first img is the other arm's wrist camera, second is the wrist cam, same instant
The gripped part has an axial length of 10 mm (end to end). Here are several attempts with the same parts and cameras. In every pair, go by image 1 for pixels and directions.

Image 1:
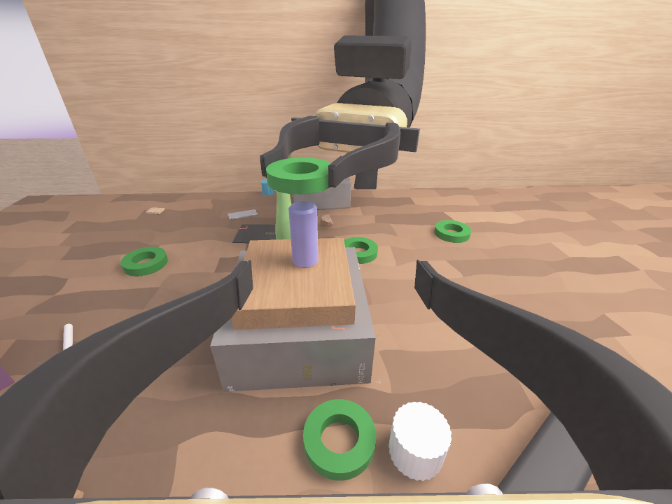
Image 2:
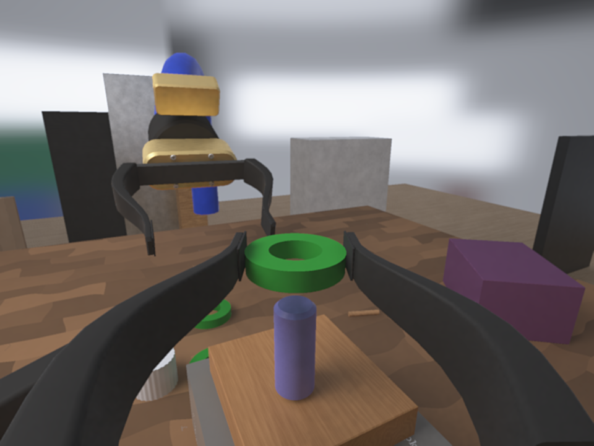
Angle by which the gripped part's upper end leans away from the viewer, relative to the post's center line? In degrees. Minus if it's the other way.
0
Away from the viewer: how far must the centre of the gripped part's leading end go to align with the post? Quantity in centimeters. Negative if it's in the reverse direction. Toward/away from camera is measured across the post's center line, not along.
0.0
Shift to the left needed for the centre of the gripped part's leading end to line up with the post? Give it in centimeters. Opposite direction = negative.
0.0
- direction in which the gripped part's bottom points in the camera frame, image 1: [-0.01, 0.84, 0.54]
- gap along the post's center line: 1.8 cm

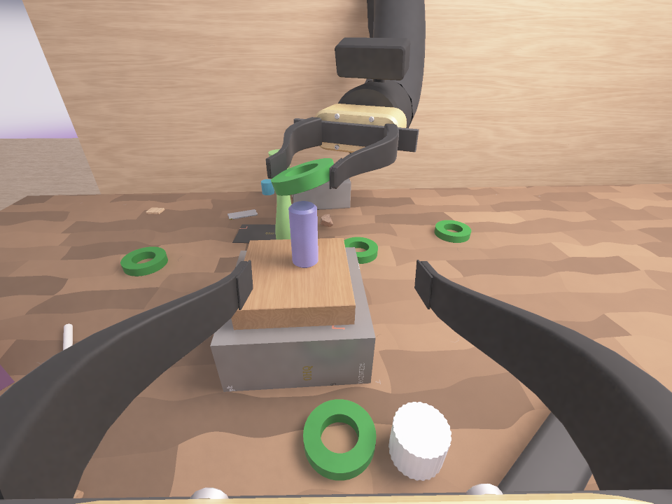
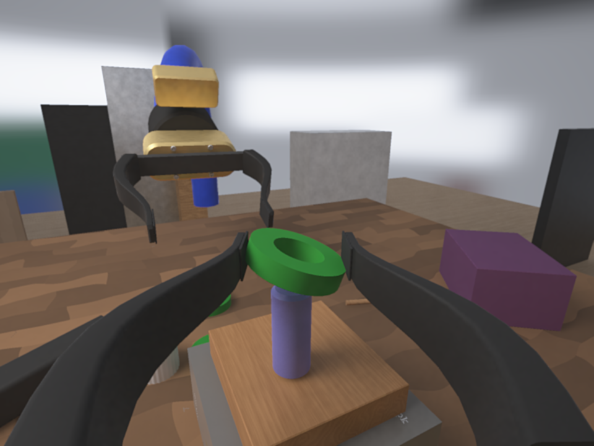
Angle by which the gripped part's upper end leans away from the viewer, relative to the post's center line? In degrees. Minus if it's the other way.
+8
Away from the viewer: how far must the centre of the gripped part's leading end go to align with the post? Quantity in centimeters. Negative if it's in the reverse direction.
-0.7
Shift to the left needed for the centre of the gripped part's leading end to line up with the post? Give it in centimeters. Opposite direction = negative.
+0.3
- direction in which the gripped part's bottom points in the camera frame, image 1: [0.29, 0.85, 0.44]
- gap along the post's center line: 1.4 cm

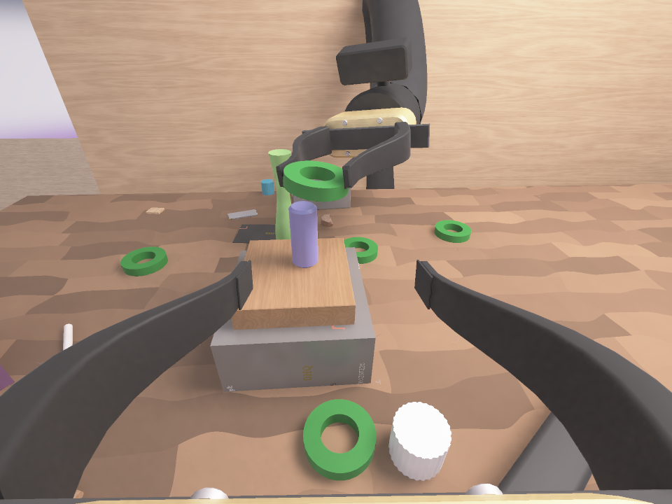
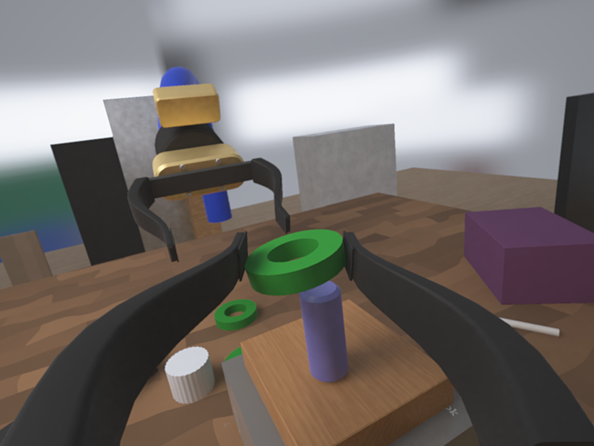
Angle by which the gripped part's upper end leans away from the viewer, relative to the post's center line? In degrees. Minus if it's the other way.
-3
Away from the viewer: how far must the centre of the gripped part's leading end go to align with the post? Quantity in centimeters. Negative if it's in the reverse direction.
-0.1
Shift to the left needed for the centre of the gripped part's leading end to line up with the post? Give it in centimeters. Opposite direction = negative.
+1.0
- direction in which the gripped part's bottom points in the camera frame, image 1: [-0.14, 0.81, 0.58]
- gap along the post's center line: 1.4 cm

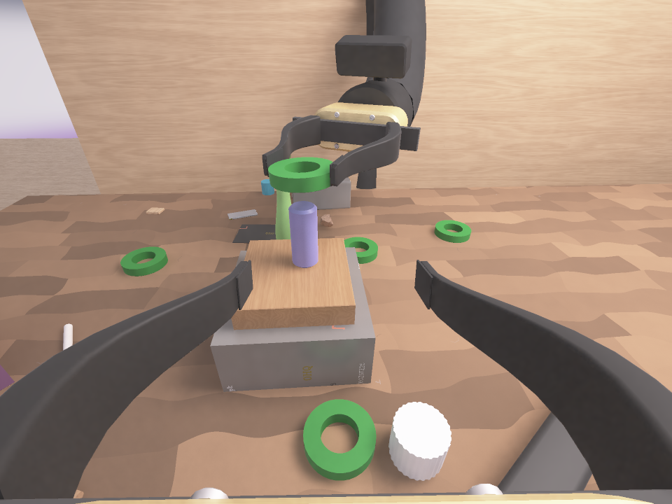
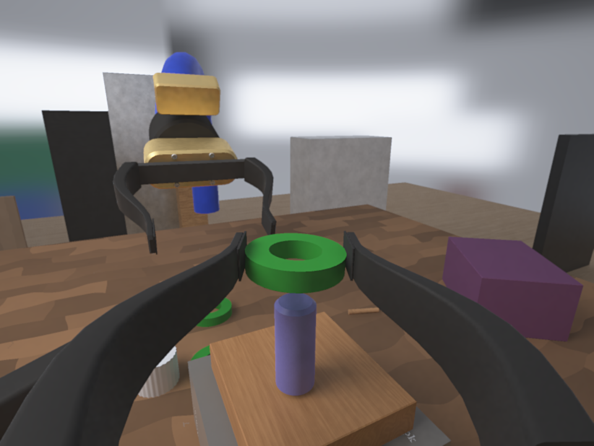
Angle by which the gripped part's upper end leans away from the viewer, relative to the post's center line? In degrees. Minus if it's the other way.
+1
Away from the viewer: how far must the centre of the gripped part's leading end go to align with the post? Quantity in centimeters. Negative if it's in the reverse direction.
-0.2
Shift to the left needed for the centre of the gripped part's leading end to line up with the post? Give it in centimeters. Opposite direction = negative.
+0.1
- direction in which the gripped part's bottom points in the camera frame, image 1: [0.02, 0.85, 0.53]
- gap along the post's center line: 1.8 cm
